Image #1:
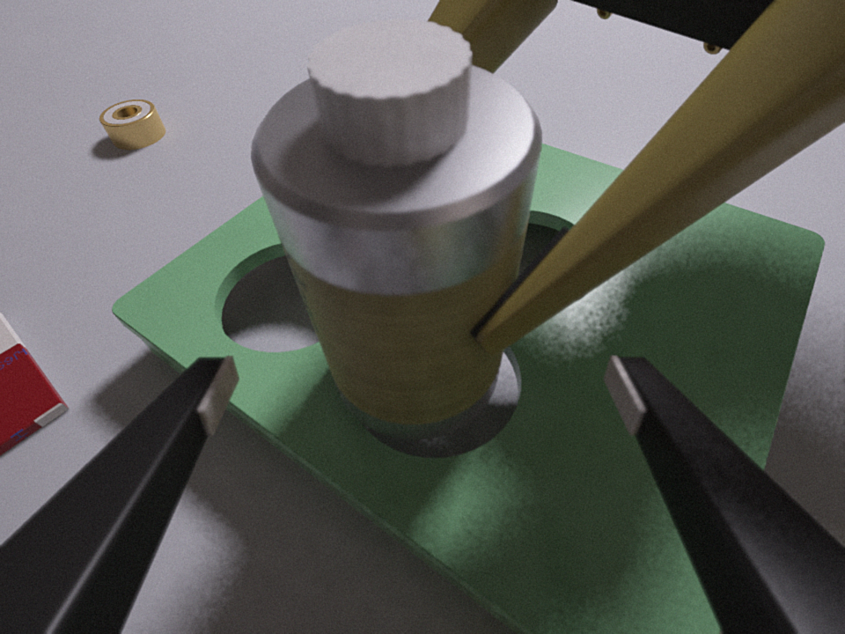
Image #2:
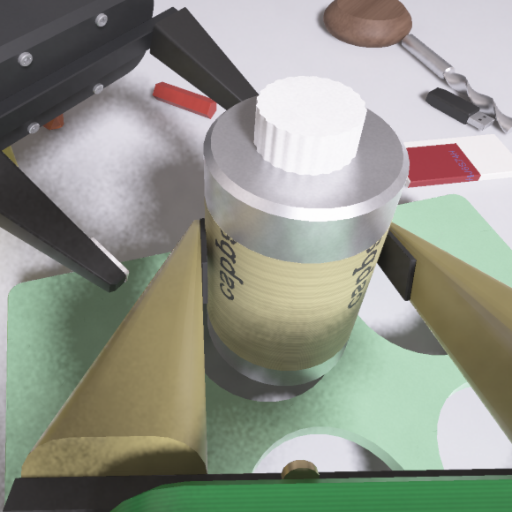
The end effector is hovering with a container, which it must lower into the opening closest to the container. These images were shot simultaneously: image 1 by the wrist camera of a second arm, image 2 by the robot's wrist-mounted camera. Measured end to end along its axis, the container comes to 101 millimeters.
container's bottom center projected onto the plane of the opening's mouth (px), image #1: [417, 367]
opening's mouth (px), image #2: [261, 327]
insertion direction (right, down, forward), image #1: [0.03, 0.62, 0.79]
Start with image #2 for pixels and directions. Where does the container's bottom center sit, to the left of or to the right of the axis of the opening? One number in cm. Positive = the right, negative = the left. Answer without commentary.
0.5
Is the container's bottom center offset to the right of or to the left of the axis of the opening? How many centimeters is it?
0.5 cm right
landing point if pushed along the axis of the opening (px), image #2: [276, 322]
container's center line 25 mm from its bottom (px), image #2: [282, 283]
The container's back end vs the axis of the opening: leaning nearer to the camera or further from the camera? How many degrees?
1 deg further
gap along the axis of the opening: 0.2 cm
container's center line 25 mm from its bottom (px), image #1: [413, 321]
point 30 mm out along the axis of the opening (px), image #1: [432, 320]
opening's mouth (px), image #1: [434, 375]
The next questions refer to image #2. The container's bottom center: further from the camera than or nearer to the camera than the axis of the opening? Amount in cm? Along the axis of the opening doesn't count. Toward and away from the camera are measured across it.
0.4 cm further
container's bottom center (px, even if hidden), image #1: [417, 364]
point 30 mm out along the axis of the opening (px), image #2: [268, 284]
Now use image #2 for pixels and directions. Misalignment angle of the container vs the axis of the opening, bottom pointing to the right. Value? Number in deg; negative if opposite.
2
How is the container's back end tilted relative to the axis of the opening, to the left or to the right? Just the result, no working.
left
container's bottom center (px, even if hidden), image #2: [276, 320]
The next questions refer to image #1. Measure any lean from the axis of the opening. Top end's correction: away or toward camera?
away
